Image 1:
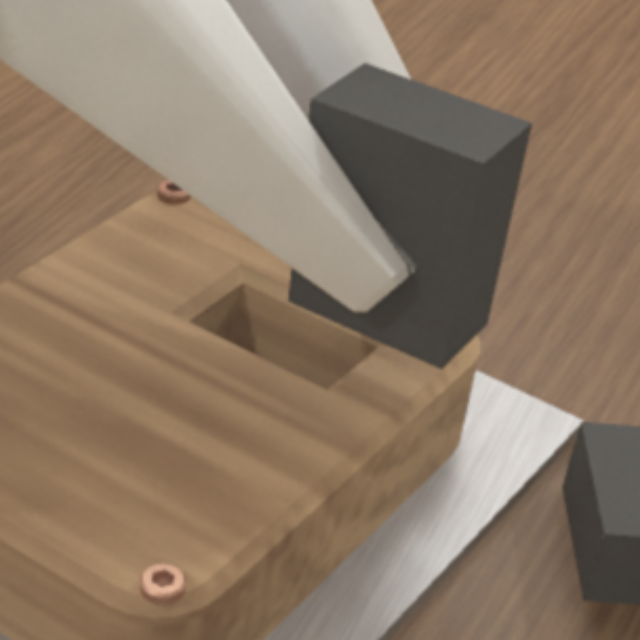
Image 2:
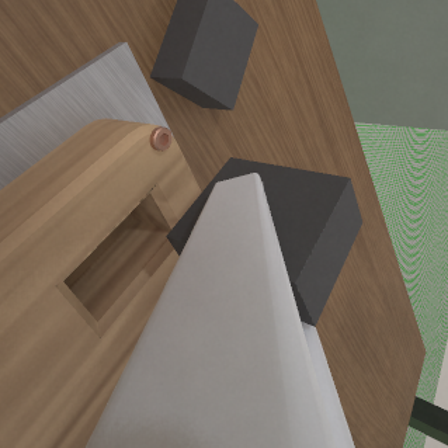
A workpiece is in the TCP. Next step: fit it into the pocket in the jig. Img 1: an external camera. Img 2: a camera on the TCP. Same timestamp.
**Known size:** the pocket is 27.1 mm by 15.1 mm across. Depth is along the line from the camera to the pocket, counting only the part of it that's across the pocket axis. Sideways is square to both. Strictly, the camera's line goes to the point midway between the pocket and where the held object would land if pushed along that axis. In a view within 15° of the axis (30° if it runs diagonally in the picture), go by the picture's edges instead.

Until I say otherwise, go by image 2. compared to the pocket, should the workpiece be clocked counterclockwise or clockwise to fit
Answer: clockwise

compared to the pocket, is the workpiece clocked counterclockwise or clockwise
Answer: counterclockwise

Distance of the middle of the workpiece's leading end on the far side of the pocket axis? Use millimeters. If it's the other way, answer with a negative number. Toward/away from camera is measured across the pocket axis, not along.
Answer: +9.4

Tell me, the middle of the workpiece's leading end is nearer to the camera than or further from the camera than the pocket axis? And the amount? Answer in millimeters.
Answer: 9.4 mm further

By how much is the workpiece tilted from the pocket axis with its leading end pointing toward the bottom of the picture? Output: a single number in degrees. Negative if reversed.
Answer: 0

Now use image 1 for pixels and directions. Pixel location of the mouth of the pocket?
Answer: (283, 324)

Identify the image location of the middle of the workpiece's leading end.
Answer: (387, 313)

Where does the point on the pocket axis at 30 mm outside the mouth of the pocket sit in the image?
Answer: (302, 158)

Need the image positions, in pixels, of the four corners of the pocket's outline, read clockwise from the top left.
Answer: (188, 312), (243, 272), (380, 337), (327, 381)

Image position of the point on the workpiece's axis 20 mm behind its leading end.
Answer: (406, 197)

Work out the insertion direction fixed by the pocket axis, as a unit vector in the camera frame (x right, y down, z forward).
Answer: [-0.07, 0.75, 0.66]

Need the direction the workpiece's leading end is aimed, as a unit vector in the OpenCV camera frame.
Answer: [-0.07, 0.75, 0.66]

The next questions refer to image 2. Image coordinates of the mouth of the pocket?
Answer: (130, 256)

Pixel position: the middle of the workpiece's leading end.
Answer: (211, 213)

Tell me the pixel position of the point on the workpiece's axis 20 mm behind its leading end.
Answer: (278, 232)

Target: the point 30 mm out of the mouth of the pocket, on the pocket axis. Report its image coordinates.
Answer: (226, 298)

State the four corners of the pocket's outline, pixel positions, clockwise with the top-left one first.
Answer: (155, 194), (178, 234), (102, 325), (68, 284)

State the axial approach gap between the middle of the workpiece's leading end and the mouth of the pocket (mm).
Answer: 11.4

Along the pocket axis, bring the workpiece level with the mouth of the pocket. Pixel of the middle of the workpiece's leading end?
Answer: (180, 204)

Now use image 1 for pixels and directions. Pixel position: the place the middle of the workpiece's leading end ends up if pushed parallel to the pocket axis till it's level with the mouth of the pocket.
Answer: (377, 373)
